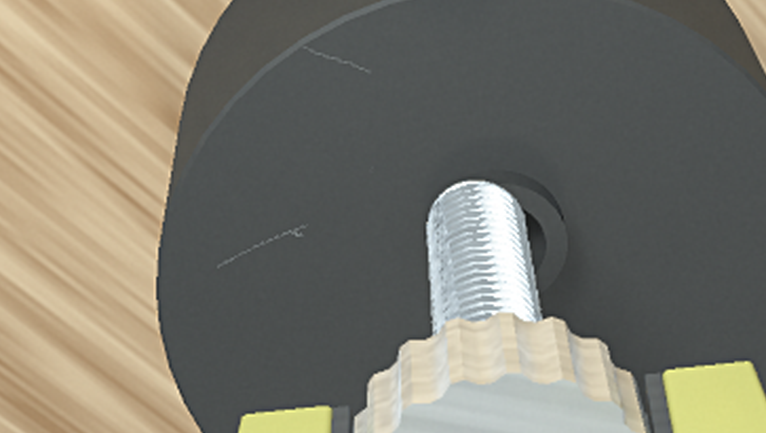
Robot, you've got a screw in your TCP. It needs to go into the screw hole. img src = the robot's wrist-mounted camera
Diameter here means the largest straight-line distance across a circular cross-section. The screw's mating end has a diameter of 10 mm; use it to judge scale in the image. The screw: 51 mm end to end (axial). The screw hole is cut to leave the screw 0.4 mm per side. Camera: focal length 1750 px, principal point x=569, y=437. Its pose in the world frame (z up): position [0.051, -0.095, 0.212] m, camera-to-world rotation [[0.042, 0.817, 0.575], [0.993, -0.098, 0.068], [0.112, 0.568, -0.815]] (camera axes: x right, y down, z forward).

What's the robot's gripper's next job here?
Tilt the screw's rear end 3° away from the viewer, pivoting on its tip. Shift the screw 1.9 mm to the right and 9.8 mm away from the viewer. Then push it straight in.

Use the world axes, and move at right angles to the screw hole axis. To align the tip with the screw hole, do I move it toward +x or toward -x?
+x

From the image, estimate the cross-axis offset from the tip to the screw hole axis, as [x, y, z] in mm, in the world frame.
[9.6, 2.6, 0.0]

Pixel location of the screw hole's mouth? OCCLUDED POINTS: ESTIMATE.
x=497, y=247

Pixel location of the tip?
x=475, y=223

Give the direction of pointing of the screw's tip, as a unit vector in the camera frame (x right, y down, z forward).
[-0.10, -0.53, 0.84]

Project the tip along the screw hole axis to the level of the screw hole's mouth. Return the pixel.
x=467, y=169

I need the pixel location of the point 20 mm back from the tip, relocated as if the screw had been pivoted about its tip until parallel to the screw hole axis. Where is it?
x=490, y=325

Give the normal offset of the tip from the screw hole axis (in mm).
10.0
